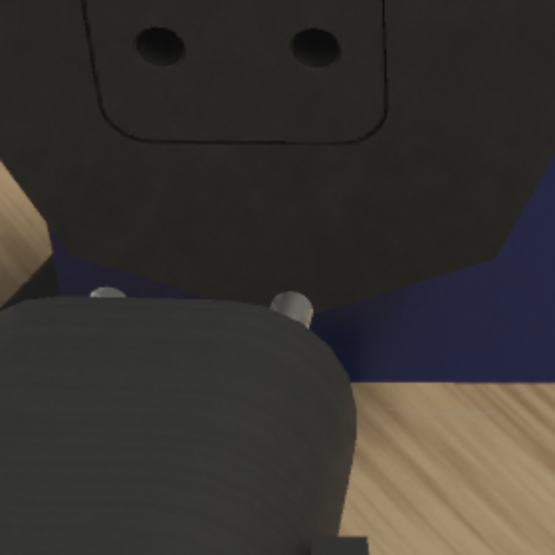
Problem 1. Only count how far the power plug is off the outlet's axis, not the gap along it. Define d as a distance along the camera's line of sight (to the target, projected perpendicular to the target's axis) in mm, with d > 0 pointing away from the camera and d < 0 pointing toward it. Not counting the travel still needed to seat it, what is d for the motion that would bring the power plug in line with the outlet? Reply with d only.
-5.5

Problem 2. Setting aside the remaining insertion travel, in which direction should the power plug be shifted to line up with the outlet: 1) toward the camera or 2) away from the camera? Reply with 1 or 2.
1

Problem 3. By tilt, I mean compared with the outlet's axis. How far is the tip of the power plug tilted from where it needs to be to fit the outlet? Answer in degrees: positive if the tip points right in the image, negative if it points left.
+5°

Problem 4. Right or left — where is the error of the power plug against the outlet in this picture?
Right

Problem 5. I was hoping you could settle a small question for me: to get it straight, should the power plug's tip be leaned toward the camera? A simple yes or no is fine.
Yes

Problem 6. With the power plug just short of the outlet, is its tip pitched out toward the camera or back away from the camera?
Back away from the camera

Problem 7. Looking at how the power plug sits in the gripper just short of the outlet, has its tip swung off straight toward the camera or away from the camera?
Its tip has swung 10° away from the camera.
